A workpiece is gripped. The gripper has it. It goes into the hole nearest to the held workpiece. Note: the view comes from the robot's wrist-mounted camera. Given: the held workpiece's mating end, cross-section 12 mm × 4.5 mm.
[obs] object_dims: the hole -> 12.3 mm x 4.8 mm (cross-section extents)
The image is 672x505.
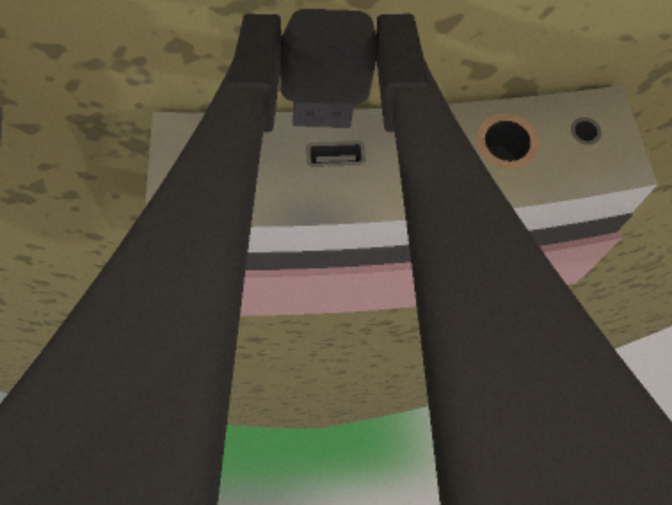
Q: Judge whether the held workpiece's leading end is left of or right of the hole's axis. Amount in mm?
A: 3.9 mm left

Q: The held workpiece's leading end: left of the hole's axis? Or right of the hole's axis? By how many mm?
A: 3.9 mm left

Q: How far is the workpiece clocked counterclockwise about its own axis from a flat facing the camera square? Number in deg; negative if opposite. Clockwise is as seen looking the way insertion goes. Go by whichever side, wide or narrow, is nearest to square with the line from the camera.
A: 5

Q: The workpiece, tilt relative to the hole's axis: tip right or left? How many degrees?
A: 1° left

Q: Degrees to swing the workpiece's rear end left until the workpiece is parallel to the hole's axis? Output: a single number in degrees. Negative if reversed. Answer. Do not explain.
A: 1

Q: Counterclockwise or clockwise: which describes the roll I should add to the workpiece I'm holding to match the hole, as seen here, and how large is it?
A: Counterclockwise, 4°.

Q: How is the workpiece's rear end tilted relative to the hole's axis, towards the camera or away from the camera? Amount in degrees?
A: 1° away

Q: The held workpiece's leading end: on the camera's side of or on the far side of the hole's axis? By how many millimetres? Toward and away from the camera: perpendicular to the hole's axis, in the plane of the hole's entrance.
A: 5.9 mm to the camera's side

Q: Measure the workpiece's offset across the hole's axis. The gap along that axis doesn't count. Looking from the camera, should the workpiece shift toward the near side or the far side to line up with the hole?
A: Far side
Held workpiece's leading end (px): [321, 118]
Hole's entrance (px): [335, 153]
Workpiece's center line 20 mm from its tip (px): [327, 63]
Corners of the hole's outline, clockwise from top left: [309, 146], [360, 144], [362, 161], [310, 163]
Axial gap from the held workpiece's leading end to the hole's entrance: 26.9 mm
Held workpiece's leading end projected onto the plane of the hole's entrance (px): [317, 173]
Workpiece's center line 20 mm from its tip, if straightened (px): [325, 65]
